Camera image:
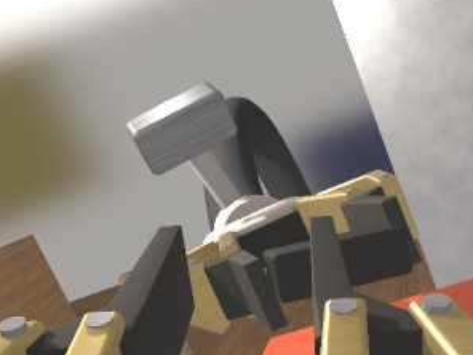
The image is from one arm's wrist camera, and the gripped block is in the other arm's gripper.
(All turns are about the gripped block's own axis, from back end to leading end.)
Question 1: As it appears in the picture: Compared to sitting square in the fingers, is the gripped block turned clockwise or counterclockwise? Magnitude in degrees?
clockwise, 12°

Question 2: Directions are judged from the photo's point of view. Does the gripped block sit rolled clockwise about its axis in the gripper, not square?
yes
